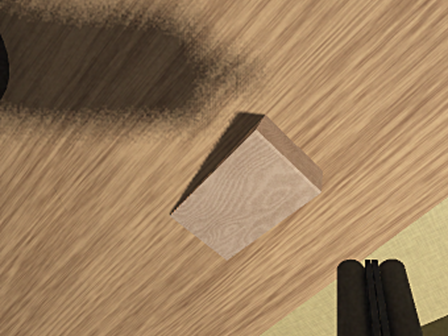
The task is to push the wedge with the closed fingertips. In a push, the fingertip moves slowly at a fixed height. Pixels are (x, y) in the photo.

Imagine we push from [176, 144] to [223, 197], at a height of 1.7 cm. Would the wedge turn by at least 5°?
Yes
